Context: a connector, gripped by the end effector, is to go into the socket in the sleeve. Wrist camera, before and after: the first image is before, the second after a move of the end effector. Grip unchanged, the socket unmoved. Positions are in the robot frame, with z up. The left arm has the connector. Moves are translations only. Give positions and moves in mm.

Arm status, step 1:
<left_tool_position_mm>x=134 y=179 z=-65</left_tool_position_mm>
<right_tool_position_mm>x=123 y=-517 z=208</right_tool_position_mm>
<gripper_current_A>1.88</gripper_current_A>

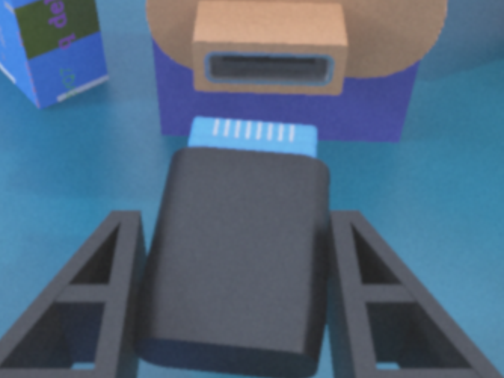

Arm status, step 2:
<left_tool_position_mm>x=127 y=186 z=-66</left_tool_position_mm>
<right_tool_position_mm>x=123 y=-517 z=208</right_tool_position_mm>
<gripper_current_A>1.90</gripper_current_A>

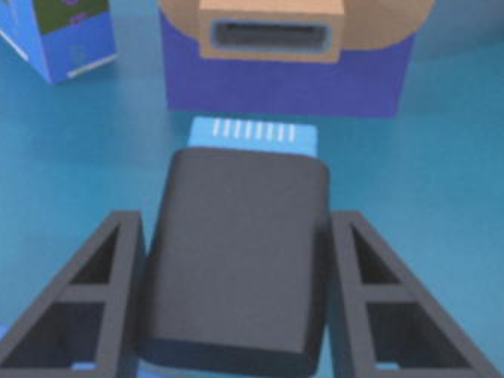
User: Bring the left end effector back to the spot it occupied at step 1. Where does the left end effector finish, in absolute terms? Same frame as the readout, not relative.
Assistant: x=134 y=179 z=-65
